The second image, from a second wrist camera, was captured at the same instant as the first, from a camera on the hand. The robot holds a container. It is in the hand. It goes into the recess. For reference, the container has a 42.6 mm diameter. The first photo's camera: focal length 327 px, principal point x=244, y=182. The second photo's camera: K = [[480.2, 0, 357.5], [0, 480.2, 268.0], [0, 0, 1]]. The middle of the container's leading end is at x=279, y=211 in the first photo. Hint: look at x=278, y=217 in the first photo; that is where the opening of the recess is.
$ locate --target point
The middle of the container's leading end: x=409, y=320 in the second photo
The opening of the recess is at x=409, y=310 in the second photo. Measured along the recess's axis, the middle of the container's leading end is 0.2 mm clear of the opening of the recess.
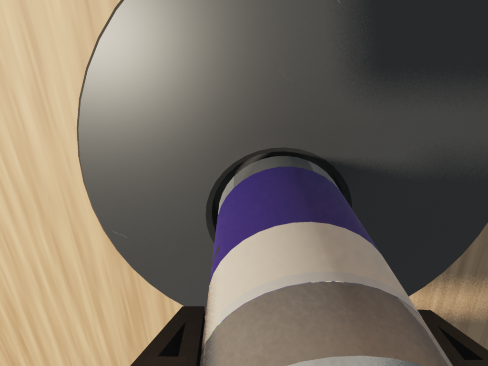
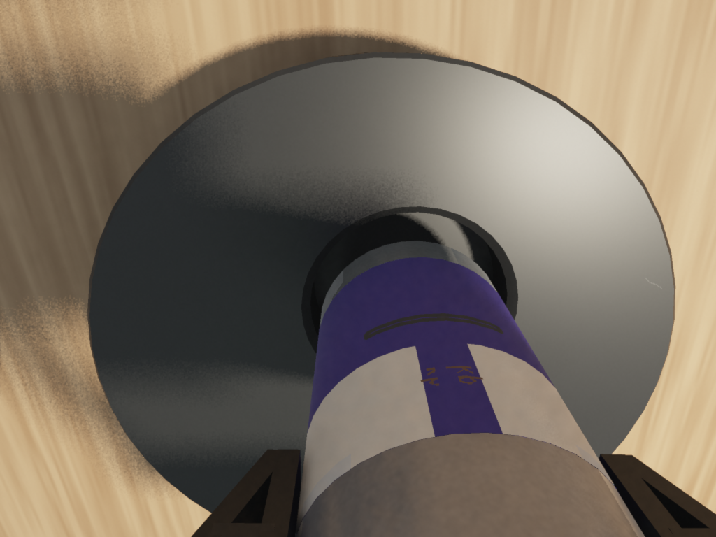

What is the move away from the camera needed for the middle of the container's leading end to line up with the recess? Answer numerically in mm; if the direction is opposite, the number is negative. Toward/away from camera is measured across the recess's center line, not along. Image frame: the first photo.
+2

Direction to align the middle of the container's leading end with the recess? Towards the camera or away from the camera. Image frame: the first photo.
away

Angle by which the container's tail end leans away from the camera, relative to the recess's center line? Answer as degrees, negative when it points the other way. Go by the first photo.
0.0
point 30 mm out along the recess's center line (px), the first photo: x=290, y=273
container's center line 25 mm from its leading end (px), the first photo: x=289, y=254
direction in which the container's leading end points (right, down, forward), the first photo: [-0.01, -0.41, 0.91]
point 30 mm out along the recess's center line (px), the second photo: x=427, y=390
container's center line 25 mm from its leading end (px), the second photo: x=422, y=385
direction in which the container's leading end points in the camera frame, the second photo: [-0.01, -0.41, 0.91]
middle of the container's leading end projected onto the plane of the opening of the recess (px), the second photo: x=408, y=319
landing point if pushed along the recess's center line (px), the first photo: x=279, y=210
